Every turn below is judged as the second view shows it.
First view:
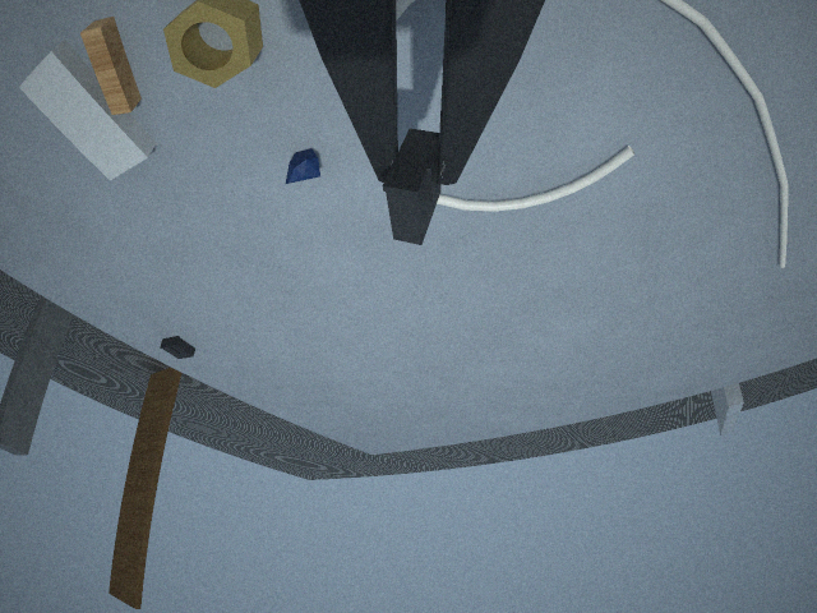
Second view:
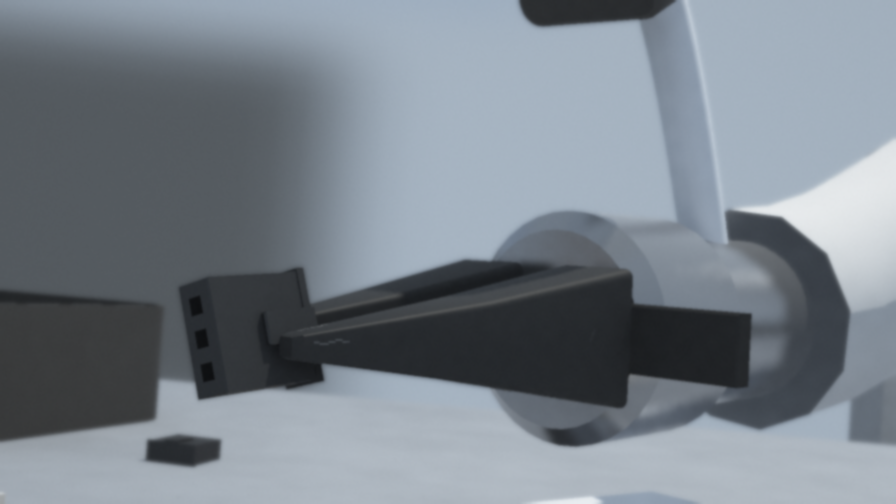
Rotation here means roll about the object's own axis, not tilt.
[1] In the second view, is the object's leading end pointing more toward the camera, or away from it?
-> toward
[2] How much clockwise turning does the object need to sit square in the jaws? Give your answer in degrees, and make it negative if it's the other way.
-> 16
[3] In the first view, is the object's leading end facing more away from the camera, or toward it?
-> away
